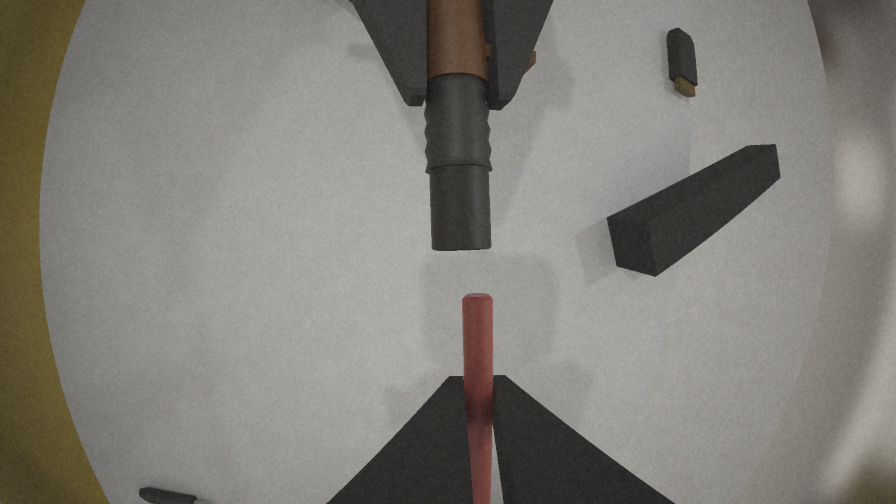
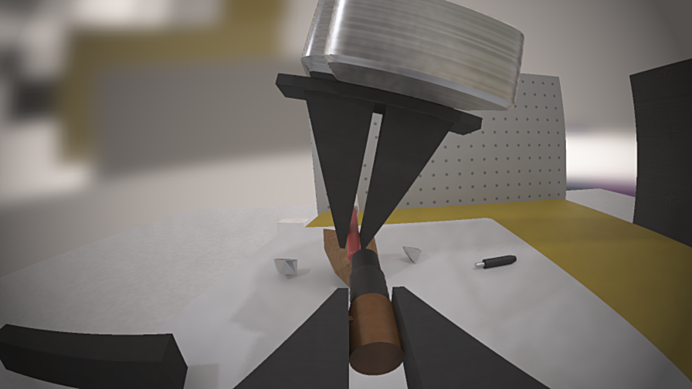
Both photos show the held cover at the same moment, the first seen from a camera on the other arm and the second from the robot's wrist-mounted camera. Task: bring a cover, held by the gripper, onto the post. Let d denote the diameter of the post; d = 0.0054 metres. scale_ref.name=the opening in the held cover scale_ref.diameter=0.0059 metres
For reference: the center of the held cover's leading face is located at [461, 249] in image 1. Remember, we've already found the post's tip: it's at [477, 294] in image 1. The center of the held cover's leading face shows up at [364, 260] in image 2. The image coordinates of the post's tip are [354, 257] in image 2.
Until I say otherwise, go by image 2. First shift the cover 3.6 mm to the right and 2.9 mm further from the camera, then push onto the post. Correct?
No. That move goes the wrong way. Move the cover 3.6 mm to the left and 2.9 mm further from the camera. Then slide it straight on.
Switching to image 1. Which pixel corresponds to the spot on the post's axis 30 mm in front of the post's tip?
[471, 124]
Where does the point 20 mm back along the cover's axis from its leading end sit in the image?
[457, 128]
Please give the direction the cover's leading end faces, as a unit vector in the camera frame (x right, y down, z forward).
[0.03, 1.00, 0.05]
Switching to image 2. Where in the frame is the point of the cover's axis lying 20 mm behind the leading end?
[369, 294]
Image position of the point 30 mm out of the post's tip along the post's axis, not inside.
[357, 307]
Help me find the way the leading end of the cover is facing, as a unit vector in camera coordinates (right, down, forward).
[0.00, -0.25, 0.97]
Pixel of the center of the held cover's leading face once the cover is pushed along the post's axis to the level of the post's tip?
[363, 250]
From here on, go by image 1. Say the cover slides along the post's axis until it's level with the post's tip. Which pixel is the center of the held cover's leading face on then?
[463, 299]
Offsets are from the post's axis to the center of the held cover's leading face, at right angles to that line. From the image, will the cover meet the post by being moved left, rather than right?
No
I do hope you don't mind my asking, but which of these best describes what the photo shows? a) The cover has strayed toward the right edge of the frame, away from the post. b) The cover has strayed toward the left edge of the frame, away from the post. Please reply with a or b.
b
